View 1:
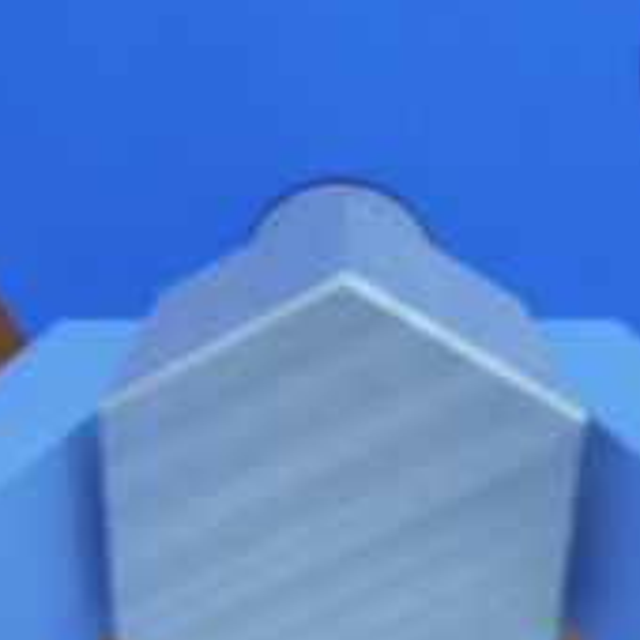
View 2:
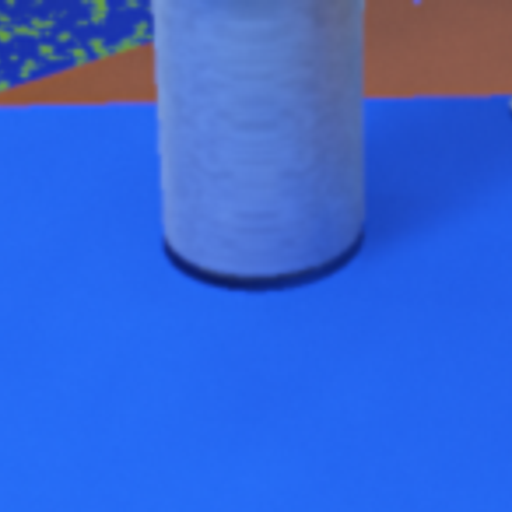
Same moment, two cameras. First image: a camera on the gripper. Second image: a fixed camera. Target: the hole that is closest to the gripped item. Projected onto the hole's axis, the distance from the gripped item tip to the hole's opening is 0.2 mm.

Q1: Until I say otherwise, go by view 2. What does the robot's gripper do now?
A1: It's lined up and straight, so guide it straight in.
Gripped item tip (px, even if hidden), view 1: [338, 277]
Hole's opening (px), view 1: [338, 276]
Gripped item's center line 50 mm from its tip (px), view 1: [338, 436]
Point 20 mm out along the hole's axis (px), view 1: [340, 324]
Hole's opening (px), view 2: [263, 238]
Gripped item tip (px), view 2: [262, 236]
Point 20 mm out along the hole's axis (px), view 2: [259, 92]
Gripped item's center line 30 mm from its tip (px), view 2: [258, 12]
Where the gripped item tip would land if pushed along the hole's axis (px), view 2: [262, 238]
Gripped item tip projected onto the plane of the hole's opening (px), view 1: [338, 276]
